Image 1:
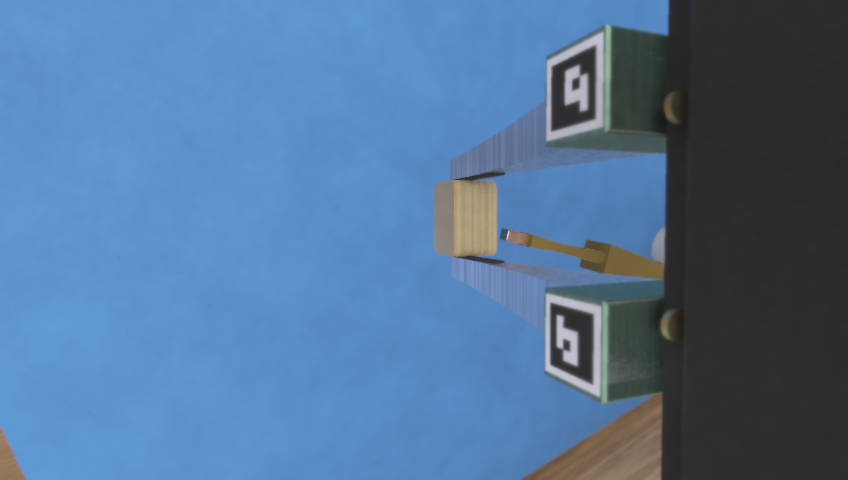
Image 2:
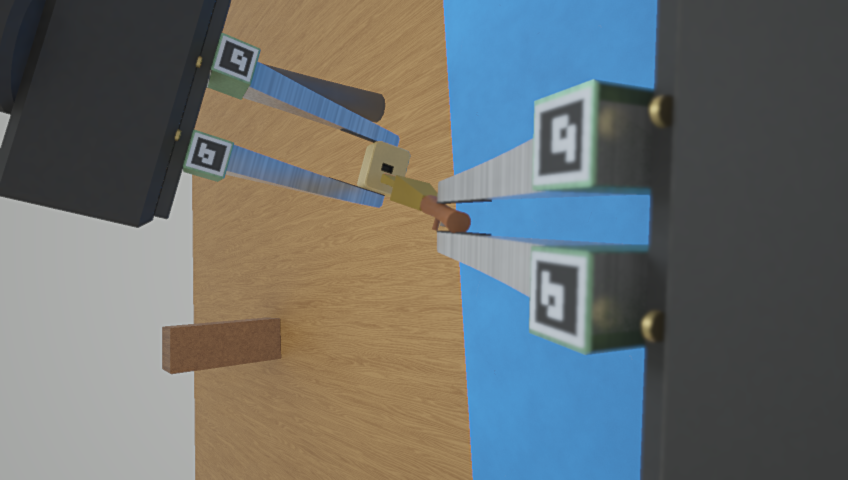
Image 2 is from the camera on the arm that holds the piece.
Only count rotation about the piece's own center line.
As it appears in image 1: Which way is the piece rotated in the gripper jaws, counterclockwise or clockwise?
Counterclockwise
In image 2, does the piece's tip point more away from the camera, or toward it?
Away
